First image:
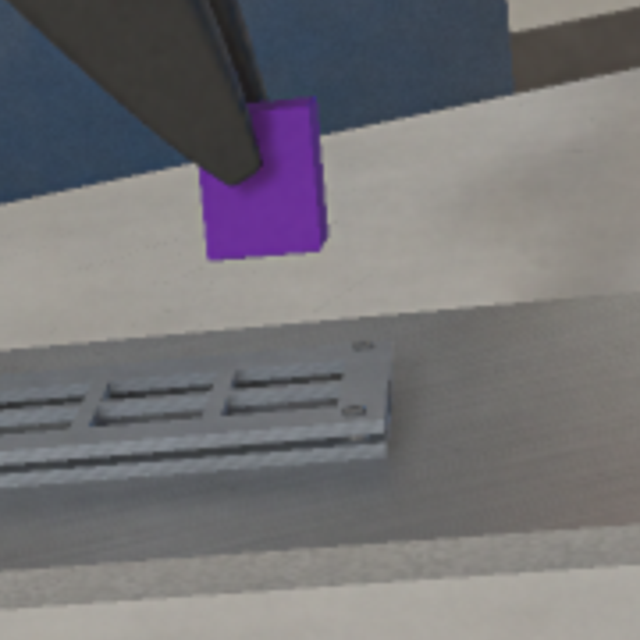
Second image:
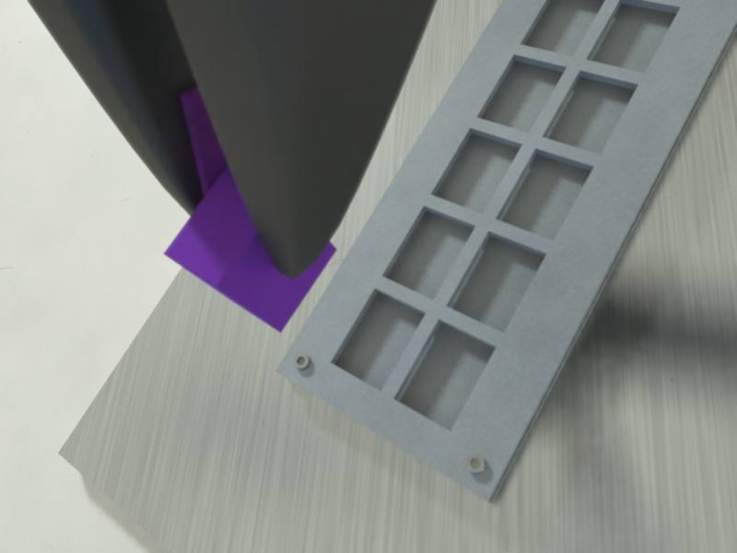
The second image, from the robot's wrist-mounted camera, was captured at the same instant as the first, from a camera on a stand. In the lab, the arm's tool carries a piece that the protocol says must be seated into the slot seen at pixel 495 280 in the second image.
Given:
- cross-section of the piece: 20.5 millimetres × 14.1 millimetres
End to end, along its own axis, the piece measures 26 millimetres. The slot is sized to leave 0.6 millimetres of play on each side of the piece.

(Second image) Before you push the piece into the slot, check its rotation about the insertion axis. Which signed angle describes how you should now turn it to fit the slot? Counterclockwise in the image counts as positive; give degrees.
+2.8°

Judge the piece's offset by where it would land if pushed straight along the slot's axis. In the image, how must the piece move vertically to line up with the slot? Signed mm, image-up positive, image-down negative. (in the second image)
+6.5 mm

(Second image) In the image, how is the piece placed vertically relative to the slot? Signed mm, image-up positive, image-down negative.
-6.5 mm

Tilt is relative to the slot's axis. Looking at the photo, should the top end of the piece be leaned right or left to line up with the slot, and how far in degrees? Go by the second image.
Left, 1.7°

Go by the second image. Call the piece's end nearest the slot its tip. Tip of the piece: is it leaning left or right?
Left.

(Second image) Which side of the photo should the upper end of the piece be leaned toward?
The left.

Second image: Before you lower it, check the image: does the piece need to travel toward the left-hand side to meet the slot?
No

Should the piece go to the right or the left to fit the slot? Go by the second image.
It should go to the right.
